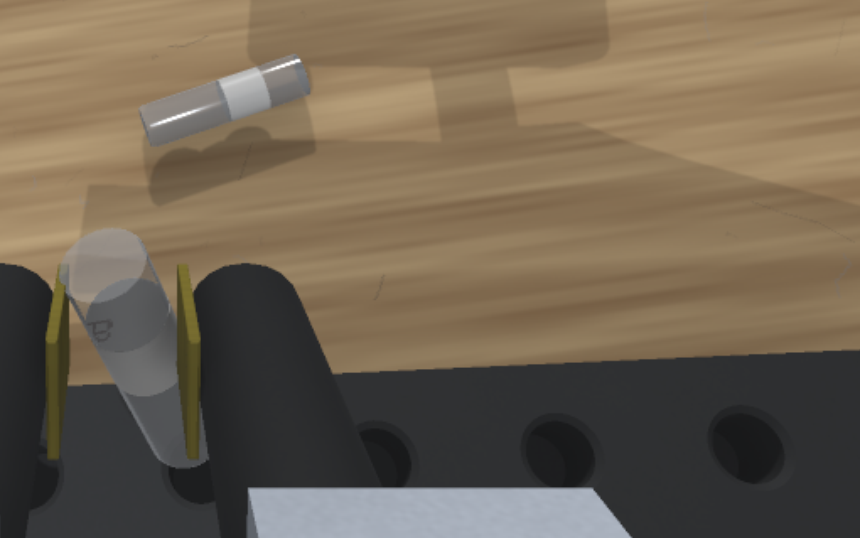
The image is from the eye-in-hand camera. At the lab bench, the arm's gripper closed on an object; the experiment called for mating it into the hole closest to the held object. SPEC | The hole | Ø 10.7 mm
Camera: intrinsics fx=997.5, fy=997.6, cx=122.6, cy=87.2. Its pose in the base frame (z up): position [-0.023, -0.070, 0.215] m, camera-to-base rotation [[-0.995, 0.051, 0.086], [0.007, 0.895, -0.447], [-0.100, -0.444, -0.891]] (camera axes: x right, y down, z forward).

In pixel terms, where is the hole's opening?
[200, 468]

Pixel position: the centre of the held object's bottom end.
[187, 435]

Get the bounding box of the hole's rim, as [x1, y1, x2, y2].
[168, 434, 232, 503]

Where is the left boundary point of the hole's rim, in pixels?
[167, 468]

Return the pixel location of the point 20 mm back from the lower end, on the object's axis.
[147, 355]

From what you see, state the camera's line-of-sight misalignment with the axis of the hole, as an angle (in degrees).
5.8

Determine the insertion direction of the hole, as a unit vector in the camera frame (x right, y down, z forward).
[0.10, 0.44, 0.89]

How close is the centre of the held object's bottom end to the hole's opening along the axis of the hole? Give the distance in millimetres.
Hard to tell from nearly end-on: roughly 27 to 46 mm. A look from the side would settle it.

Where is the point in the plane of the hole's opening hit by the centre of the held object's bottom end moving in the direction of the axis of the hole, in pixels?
[196, 463]

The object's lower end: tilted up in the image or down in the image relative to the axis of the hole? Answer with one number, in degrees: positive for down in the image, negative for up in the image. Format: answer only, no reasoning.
20.8

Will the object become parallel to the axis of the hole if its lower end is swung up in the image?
yes

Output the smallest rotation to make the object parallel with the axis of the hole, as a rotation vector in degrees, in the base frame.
[-21, -11, 0]

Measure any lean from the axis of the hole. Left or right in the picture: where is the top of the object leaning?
Left

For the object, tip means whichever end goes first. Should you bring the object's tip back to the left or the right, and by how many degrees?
The left, 11.3°

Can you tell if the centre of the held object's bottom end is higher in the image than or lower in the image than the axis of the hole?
higher

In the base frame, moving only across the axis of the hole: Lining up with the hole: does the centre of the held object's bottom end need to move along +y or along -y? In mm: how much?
0.8 mm +y

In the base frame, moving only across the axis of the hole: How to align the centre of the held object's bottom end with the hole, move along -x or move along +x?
-x

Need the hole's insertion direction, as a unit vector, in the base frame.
[0.00, 0.00, -1.00]
